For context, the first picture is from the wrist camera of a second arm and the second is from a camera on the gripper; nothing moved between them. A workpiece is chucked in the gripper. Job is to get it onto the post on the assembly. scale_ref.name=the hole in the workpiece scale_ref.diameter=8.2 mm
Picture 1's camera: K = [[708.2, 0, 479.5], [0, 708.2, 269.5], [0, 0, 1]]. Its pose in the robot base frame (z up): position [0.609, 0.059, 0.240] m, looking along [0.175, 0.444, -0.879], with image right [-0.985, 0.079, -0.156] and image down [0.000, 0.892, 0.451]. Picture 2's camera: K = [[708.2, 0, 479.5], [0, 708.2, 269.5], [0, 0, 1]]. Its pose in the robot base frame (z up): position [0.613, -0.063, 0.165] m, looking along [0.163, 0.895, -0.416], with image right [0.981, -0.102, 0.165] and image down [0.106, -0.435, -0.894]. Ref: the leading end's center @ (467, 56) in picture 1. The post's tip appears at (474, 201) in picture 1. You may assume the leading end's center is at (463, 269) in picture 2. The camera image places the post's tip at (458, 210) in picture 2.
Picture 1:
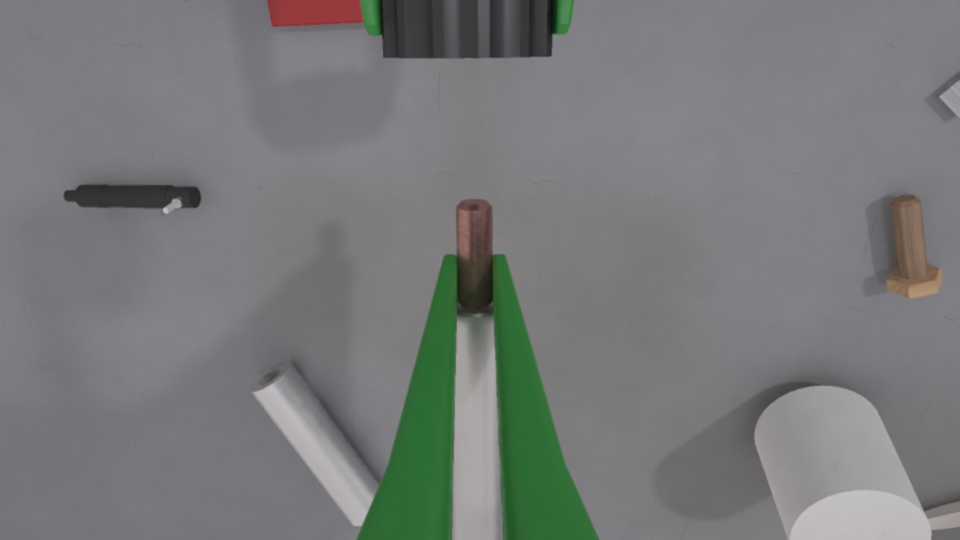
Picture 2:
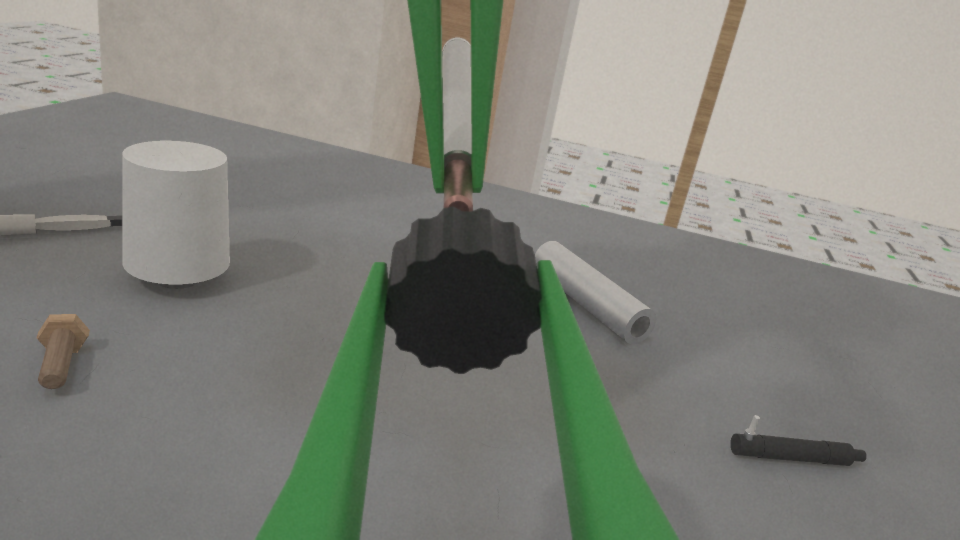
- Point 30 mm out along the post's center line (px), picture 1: (472, 55)
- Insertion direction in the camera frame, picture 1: [0.01, 0.95, 0.30]
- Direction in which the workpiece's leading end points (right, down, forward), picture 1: [0.01, 0.95, 0.30]
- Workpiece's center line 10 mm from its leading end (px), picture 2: (463, 295)
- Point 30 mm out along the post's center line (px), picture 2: (458, 275)
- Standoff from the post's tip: 29.7 mm
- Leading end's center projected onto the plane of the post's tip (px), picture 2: (462, 206)
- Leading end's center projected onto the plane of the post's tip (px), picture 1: (469, 202)

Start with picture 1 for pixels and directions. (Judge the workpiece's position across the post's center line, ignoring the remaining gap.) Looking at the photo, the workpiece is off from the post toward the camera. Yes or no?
Yes

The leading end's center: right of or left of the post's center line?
Left

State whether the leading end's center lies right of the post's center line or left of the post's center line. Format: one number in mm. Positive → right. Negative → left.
-1.0
